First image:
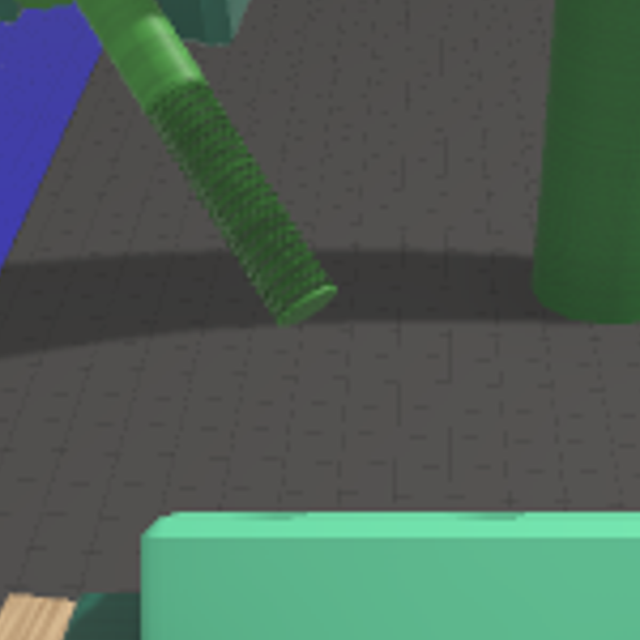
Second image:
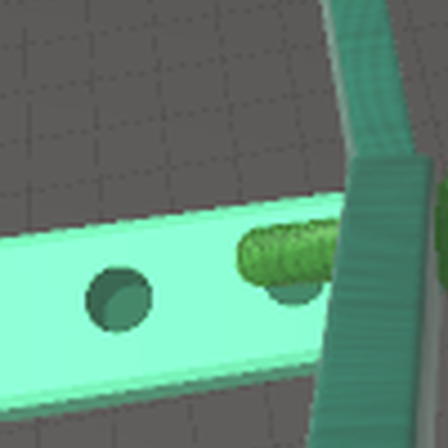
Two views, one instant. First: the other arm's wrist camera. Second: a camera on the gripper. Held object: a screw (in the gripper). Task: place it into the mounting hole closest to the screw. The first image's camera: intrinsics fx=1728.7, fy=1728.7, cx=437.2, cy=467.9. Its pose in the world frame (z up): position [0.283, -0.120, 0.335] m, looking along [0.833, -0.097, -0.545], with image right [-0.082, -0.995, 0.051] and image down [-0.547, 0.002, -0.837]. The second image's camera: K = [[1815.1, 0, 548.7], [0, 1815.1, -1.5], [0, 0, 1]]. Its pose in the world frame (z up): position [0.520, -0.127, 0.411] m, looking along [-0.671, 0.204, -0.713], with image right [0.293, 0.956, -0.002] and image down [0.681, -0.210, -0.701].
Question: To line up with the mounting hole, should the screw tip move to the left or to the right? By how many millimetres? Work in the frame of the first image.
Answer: 4 mm left

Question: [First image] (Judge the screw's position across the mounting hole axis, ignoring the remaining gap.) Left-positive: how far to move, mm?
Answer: 4 mm

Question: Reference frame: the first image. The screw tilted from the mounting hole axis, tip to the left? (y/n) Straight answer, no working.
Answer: No

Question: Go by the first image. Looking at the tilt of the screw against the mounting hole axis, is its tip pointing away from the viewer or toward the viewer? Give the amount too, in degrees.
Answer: 10 degrees toward

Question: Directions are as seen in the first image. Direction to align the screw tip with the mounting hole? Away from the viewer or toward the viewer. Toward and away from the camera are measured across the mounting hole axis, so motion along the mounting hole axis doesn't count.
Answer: Away

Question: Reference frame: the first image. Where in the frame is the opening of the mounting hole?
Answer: (265, 515)

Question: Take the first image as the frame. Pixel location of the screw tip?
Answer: (308, 309)

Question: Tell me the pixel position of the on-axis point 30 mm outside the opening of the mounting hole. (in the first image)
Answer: (264, 155)

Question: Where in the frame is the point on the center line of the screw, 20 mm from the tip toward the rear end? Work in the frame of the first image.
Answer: (183, 110)

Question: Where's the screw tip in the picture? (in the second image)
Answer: (259, 257)

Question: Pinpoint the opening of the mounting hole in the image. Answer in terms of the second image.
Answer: (294, 273)

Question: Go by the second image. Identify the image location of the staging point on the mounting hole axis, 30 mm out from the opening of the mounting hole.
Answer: (300, 244)

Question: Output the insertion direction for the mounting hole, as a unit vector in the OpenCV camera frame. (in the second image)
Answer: [-0.15, 0.24, 0.96]

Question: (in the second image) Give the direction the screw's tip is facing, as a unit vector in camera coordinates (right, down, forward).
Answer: [-0.66, 0.16, 0.73]

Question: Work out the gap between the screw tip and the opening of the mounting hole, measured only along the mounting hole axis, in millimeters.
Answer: 17

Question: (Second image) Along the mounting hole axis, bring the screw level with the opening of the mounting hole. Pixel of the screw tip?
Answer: (259, 273)

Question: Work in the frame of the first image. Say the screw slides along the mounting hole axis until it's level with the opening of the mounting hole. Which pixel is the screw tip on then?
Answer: (308, 516)
